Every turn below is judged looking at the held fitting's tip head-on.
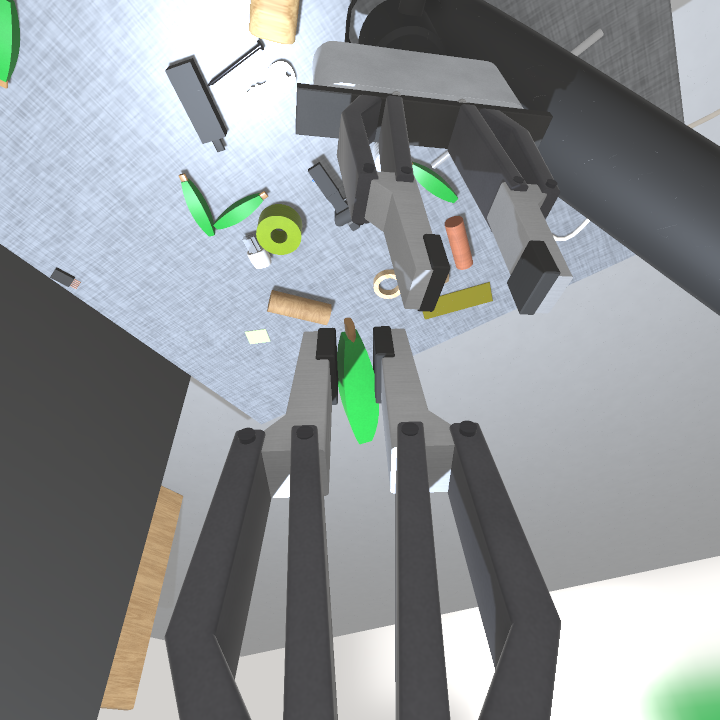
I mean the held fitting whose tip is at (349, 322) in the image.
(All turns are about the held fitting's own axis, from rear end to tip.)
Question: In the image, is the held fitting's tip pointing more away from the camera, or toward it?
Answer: Toward
